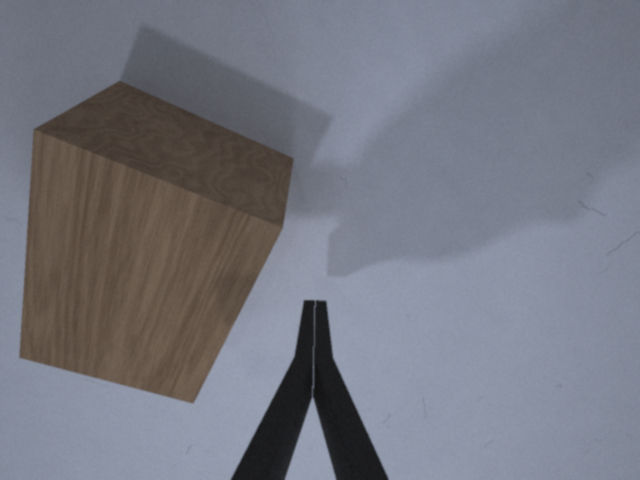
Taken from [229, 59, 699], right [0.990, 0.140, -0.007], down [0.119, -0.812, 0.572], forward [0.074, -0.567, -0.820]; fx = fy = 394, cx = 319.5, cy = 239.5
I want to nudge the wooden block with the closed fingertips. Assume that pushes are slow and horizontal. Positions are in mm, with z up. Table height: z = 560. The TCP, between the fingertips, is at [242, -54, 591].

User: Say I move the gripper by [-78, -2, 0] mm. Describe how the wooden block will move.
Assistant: It slides, and turns clockwise by about 40° (seen from above).

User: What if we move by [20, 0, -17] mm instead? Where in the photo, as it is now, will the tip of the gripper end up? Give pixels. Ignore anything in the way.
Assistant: [360, 296]

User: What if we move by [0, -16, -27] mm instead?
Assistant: [311, 303]

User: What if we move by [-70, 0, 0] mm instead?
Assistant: [129, 302]

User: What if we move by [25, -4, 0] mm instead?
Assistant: [375, 335]

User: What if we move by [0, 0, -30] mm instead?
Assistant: [315, 271]

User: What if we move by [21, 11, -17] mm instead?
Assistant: [370, 277]
